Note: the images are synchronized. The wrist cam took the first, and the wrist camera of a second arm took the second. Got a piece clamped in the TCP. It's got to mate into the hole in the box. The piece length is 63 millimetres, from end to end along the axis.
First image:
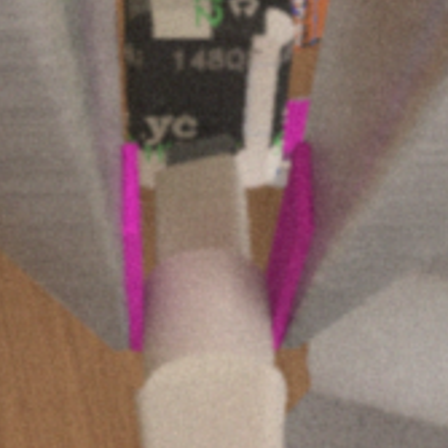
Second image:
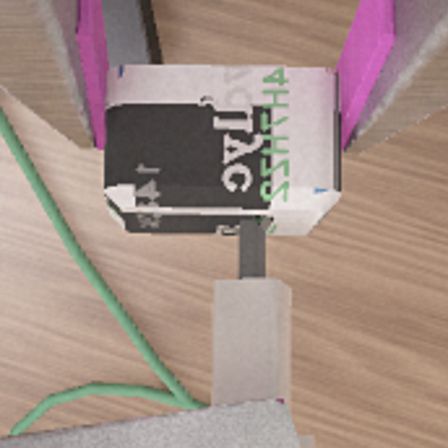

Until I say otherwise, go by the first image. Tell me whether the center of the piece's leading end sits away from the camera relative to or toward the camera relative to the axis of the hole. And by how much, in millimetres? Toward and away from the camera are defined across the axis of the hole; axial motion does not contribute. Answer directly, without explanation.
toward, 0.9 mm
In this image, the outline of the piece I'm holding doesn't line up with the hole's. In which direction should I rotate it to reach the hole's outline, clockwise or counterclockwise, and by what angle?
Clockwise, 16°.
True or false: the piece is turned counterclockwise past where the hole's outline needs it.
True
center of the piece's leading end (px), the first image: (198,145)
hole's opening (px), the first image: (208,149)
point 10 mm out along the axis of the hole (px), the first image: (210,204)
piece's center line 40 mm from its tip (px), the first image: (209,394)
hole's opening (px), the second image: (261,222)
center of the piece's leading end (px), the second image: (253,225)
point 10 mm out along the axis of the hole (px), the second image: (260,305)
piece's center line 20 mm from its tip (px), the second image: (252,390)
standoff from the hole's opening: 0.2 mm
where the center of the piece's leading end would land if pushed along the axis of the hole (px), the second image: (253,224)
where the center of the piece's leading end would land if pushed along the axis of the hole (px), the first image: (198,144)
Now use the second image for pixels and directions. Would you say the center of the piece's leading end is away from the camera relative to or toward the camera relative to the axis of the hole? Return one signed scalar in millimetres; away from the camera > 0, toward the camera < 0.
1.2
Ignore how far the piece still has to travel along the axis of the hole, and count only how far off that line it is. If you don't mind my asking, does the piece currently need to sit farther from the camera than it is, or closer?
closer
